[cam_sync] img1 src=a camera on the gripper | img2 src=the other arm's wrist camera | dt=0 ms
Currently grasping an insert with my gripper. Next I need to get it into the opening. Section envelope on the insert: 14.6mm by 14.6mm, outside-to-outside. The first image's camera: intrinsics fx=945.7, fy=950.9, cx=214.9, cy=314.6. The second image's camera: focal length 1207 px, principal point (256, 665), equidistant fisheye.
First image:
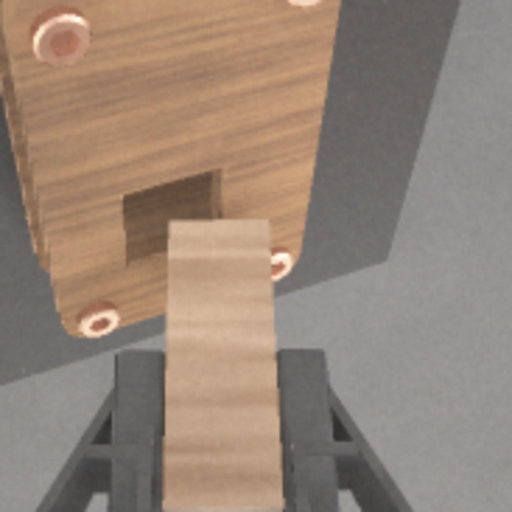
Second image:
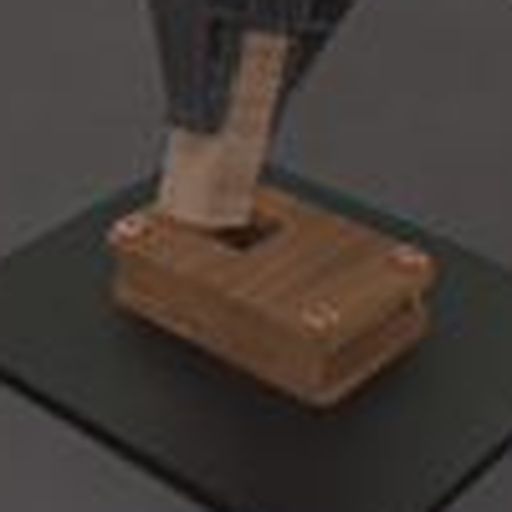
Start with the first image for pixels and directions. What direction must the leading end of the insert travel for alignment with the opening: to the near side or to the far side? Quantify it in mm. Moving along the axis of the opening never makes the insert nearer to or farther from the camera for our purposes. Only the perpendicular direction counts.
8.1 mm to the near side
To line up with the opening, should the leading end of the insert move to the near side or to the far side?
near side
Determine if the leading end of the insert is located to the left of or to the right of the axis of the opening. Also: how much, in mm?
3.8 mm right
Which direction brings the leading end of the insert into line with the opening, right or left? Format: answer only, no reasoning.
left
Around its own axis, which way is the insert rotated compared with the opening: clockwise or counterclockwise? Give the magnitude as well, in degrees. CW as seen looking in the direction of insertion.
2.2° counterclockwise
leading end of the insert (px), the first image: (219, 250)
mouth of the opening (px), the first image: (174, 217)
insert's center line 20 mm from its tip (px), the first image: (220, 365)
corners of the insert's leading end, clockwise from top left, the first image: (168, 220), (269, 219), (265, 277), (173, 278)
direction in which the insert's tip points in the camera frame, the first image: [-0.01, -0.84, 0.54]
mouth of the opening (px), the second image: (241, 227)
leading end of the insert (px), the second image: (201, 216)
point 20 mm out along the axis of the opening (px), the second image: (240, 151)
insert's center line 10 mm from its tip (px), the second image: (210, 174)
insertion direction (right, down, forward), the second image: [0.00, 0.61, 0.79]
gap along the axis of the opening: 3.2 mm
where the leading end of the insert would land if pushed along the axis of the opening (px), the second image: (201, 228)
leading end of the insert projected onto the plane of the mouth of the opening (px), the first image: (211, 234)
